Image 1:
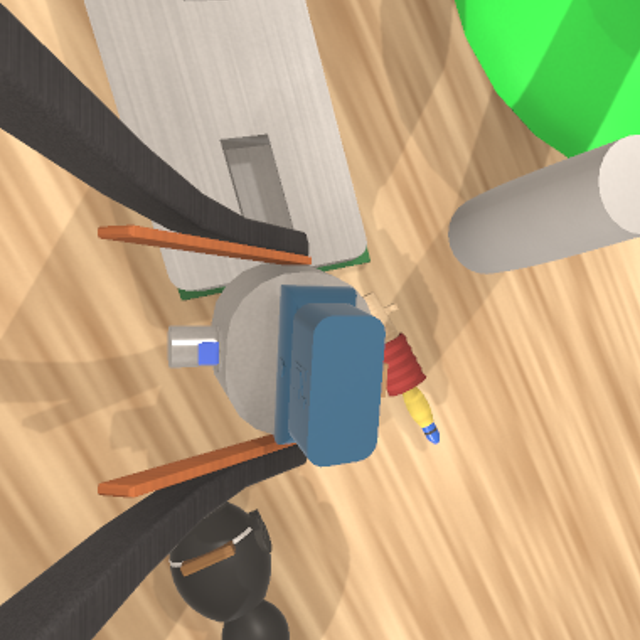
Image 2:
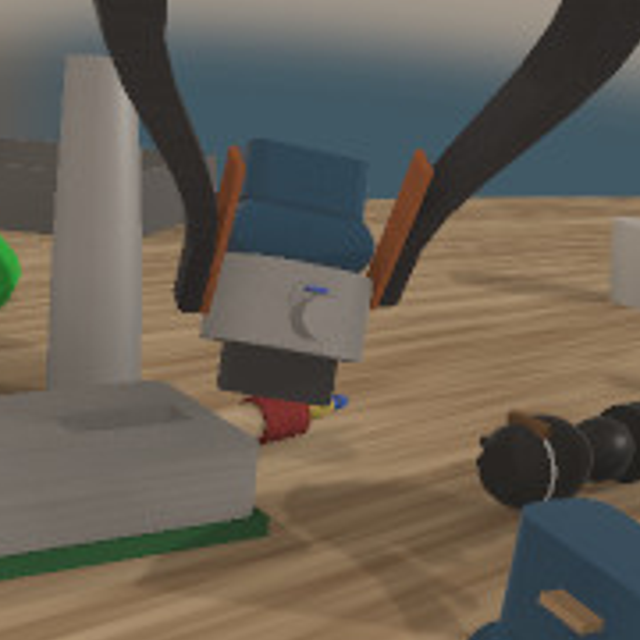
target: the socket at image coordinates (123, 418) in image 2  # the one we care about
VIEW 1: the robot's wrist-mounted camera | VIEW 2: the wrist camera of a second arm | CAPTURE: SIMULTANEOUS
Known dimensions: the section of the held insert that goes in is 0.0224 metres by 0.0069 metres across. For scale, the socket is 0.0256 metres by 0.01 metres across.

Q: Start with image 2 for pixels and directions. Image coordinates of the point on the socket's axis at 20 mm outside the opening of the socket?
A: (127, 317)

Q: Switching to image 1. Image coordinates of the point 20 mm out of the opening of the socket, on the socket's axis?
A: (252, 175)

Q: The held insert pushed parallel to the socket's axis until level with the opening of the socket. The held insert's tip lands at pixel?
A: (273, 326)

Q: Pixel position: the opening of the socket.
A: (259, 192)

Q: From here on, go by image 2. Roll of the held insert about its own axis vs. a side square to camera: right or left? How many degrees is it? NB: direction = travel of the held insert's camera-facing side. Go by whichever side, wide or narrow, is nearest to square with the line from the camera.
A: 19° right

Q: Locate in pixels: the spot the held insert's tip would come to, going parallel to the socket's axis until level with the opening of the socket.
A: (272, 410)

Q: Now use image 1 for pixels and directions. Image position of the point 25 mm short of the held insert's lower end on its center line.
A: (303, 353)

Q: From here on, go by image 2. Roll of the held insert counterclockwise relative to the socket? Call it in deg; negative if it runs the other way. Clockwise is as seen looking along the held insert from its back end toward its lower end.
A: -16

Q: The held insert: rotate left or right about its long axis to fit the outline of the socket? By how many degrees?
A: 16° right

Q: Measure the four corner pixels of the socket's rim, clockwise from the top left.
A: (51, 416), (169, 403), (193, 419), (72, 433)

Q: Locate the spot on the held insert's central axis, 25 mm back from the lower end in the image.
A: (291, 275)

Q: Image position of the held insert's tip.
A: (273, 398)

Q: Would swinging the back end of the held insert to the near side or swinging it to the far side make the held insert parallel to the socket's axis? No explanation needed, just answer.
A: near side

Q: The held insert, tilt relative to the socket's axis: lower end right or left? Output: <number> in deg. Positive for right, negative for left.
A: -5

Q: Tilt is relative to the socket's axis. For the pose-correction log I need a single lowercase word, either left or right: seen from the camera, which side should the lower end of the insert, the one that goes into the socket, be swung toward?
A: right

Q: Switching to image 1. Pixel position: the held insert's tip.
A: (272, 327)

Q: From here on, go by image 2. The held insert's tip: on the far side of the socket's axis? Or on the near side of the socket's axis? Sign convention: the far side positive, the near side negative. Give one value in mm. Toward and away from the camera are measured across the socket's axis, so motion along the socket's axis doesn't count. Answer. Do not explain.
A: +11.2

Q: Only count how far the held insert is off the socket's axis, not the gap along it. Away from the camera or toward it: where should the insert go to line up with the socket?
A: Toward it

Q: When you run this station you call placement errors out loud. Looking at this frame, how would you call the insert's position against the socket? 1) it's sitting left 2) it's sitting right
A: 2

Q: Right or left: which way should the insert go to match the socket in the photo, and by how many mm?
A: Left, 29.2 mm

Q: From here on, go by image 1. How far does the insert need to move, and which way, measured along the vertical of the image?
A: 31.2 mm toward the top
